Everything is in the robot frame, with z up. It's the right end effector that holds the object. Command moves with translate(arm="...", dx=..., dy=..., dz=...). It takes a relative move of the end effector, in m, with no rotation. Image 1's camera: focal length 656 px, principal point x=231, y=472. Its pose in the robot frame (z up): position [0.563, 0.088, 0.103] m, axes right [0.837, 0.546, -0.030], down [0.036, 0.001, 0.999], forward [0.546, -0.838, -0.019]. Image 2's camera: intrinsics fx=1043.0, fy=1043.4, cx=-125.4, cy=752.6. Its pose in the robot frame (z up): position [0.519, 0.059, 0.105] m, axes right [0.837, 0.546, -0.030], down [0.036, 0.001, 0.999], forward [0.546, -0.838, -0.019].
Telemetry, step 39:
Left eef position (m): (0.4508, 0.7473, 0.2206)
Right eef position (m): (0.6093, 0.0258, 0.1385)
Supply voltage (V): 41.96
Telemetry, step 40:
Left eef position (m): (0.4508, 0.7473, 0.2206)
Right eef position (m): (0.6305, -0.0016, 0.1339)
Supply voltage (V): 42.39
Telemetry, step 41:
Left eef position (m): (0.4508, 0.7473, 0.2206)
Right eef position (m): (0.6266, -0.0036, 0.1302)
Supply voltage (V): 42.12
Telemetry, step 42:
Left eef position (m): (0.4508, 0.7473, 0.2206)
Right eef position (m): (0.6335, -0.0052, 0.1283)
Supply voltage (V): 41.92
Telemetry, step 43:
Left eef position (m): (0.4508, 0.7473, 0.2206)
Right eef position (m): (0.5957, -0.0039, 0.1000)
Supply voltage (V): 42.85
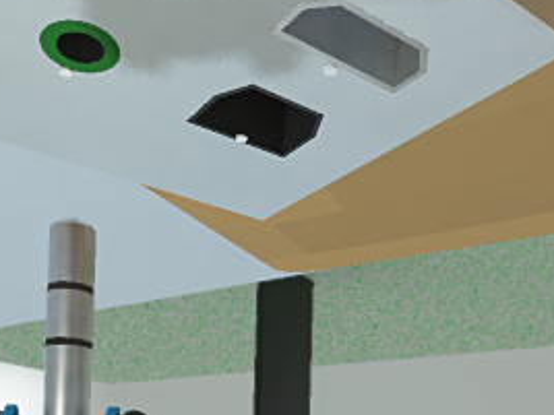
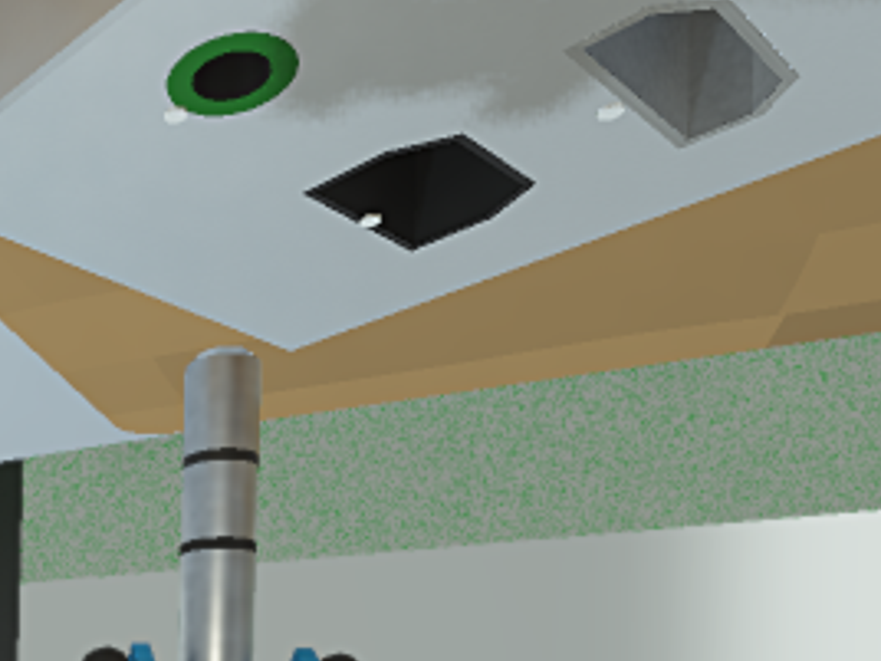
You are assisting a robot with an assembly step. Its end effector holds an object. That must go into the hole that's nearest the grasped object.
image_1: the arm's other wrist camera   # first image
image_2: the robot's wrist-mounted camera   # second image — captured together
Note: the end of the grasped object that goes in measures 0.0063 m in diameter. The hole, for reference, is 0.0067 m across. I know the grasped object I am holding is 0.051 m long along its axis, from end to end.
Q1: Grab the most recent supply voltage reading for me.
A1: 42.85 V
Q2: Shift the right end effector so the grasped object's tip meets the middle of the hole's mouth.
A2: translate(arm="right", dx=0.0001, dy=0.0000, dz=-0.0248)
